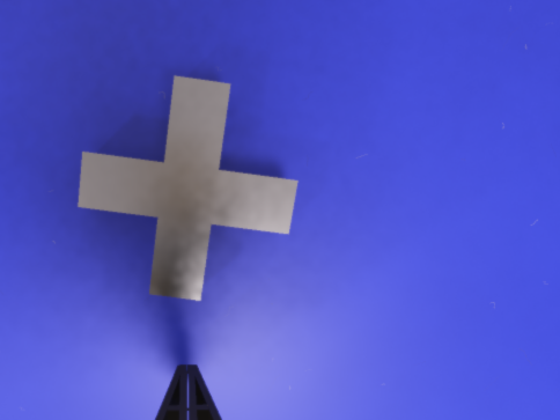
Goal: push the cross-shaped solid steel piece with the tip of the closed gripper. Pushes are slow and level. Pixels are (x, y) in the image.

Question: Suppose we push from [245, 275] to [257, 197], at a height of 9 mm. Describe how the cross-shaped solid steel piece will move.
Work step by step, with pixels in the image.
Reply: In the image, it goes mostly up.
The center of mass is at [187, 193].
The push's line passes right of the center of mass.
Pushing up, right of the center of mass, turns it counterclockwise.
Answer: It slides, and turns counterclockwise by about 25° (seen from above).
